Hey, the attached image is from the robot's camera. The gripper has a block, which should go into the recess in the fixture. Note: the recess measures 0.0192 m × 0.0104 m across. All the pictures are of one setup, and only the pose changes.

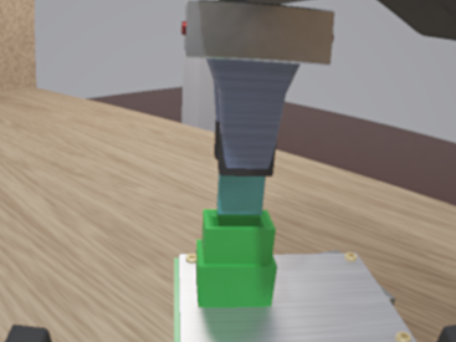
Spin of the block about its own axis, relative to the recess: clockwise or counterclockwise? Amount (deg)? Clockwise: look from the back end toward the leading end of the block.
0.0°

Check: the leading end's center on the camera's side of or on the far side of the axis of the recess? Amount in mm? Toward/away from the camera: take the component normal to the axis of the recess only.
0.0 mm

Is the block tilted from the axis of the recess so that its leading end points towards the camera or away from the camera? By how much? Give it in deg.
0.0°

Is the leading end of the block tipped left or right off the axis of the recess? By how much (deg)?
0.0°
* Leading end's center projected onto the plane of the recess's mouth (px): [238, 218]
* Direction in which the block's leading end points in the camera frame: [-0.04, 0.93, 0.38]

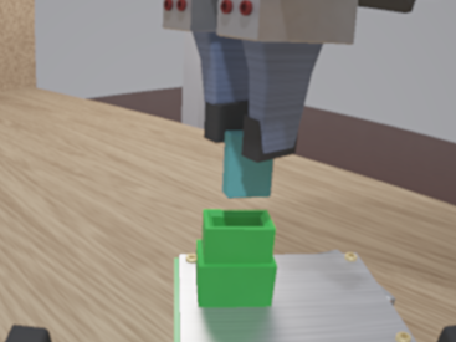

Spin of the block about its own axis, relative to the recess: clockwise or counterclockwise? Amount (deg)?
8.0° counterclockwise

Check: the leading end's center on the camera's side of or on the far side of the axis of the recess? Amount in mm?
2.3 mm to the camera's side

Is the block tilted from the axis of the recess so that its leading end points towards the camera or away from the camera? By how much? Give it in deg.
3.8° towards

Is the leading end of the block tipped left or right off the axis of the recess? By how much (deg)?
0.7° right
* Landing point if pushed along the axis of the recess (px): [243, 221]
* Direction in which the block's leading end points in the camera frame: [-0.03, 0.95, 0.31]

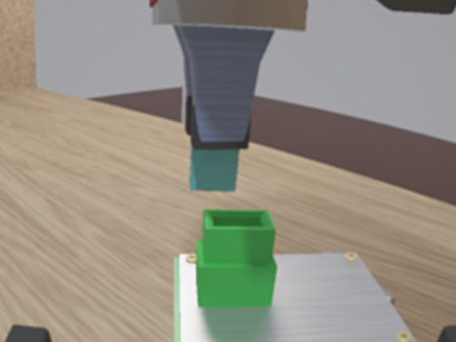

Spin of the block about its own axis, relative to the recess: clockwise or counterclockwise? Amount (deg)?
1.4° counterclockwise

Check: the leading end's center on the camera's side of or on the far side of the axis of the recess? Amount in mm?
2.1 mm to the camera's side

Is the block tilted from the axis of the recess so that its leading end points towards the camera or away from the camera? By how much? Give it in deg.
0.4° towards

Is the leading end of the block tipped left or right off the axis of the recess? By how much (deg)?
1.5° left
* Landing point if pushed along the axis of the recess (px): [210, 219]
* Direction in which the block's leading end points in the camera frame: [-0.06, 0.93, 0.37]

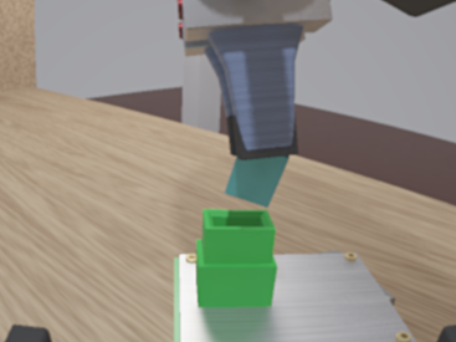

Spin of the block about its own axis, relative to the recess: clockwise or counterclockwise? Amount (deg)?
14.5° clockwise

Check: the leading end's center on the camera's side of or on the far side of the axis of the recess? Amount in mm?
3.7 mm to the camera's side

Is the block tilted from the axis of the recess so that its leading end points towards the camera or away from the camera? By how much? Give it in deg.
16.5° away

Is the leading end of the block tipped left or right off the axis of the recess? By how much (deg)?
12.8° left
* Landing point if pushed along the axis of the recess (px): [244, 223]
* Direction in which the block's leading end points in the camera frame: [-0.22, 0.74, 0.63]
